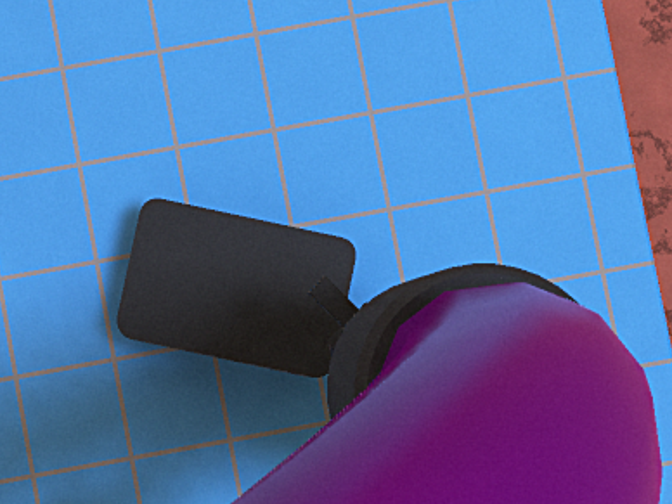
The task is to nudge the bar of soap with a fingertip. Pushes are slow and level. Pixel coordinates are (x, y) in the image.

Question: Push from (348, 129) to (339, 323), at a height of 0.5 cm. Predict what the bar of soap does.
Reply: It slides, and turns clockwise by about 40° (seen from above).
